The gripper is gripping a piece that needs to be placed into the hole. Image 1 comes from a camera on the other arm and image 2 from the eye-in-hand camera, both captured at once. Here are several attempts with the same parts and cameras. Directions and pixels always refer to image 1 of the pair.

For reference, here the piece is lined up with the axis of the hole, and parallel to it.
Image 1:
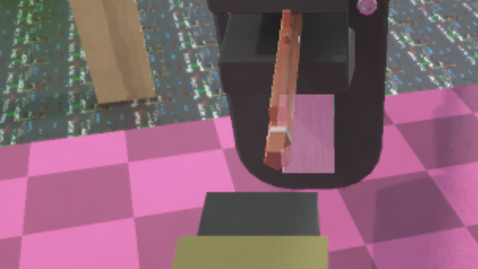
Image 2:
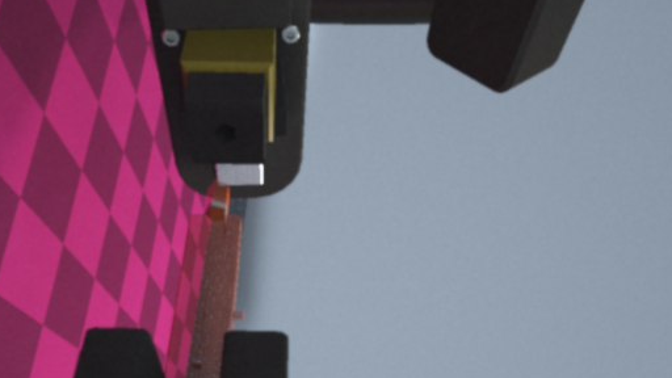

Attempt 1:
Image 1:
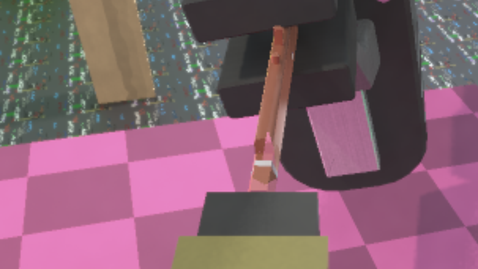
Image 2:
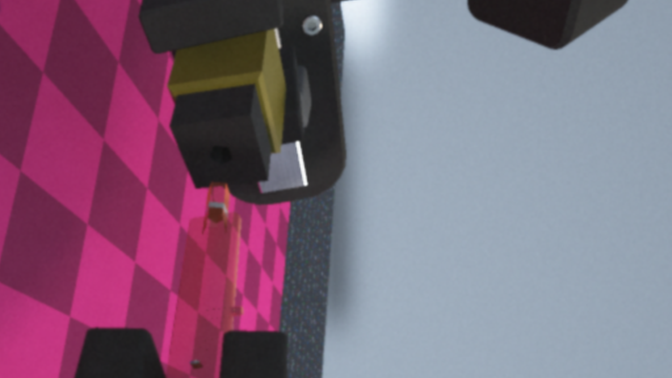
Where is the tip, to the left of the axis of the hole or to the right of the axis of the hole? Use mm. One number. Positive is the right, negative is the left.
-1.7
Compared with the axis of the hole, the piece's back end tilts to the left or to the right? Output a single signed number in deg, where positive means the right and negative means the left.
+1
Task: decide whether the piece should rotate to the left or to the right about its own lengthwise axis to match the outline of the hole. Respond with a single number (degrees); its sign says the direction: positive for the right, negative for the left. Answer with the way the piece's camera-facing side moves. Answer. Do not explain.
-1

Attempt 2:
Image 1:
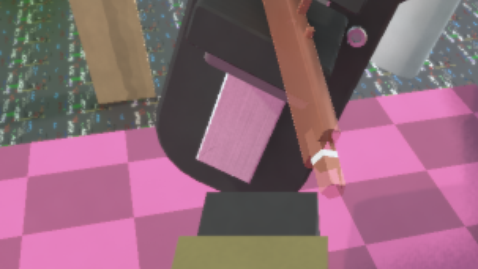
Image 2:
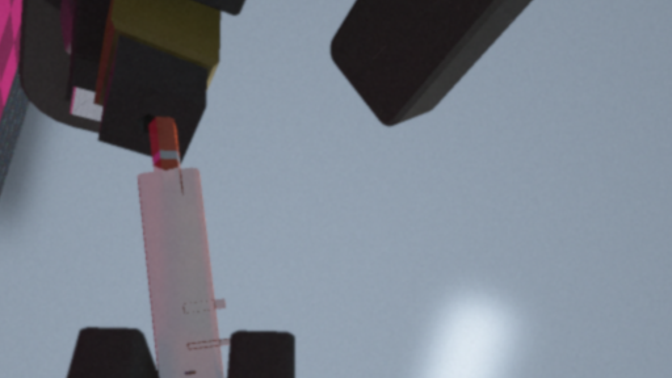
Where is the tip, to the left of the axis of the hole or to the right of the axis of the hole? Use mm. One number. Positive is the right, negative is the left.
+8.5
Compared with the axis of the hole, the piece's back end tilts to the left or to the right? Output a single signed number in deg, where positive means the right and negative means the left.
-15
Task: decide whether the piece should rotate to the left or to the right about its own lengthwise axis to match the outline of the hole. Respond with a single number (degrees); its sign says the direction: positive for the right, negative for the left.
-26
